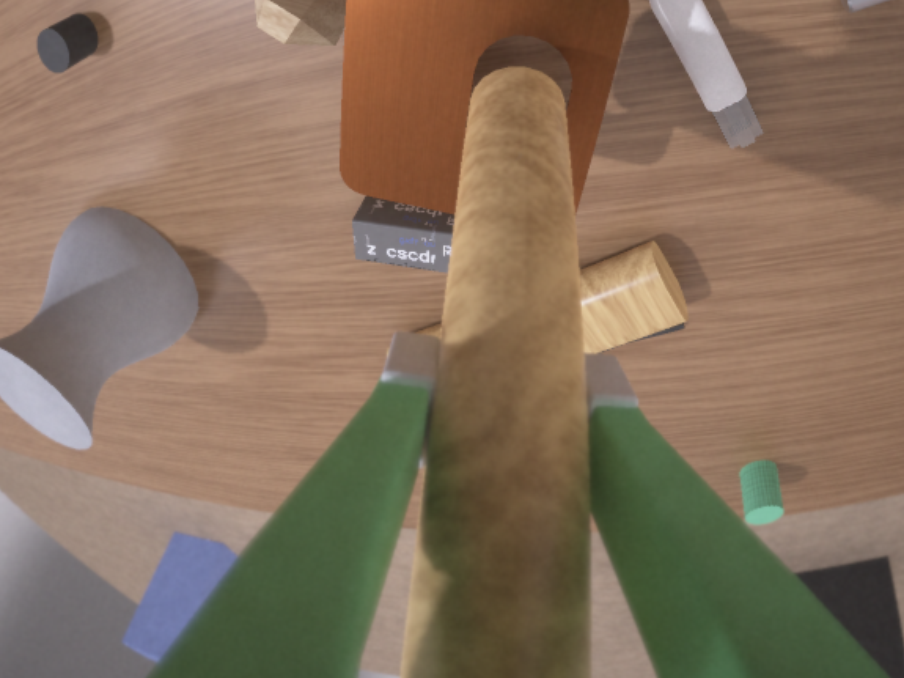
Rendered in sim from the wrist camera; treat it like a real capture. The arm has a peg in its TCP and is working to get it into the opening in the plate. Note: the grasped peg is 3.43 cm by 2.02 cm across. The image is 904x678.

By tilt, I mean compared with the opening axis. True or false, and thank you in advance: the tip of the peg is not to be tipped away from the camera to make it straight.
False
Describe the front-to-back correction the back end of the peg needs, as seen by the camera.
Leaning toward the camera
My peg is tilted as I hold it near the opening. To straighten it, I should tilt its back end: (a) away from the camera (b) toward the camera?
b
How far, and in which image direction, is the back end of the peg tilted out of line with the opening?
7.1° to the right
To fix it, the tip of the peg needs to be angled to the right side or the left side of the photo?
It needs to be angled to the right side.
